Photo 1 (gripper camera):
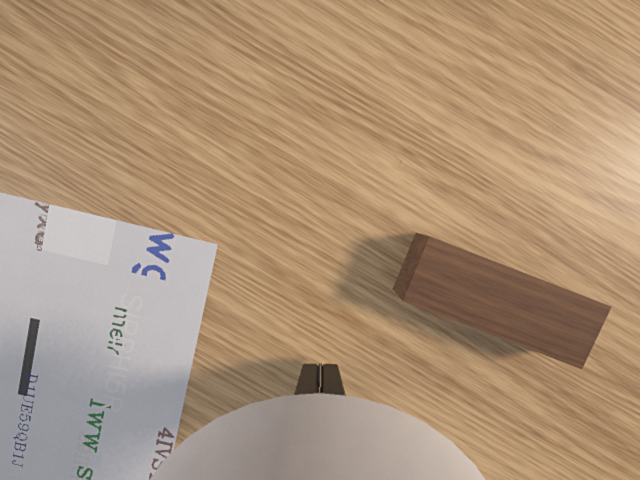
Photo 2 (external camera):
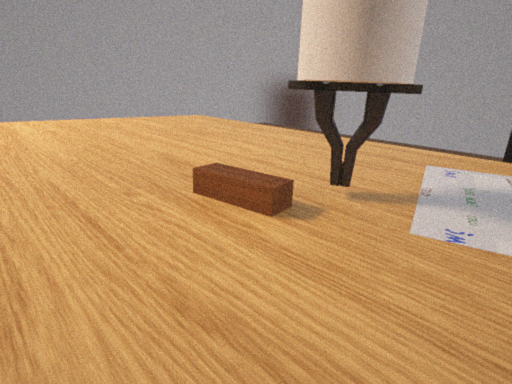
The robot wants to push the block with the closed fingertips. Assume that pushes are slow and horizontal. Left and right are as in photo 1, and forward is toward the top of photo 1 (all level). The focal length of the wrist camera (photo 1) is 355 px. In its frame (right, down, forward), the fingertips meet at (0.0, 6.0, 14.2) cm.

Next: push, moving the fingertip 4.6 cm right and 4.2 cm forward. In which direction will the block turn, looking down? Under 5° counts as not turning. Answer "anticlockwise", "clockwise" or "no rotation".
clockwise
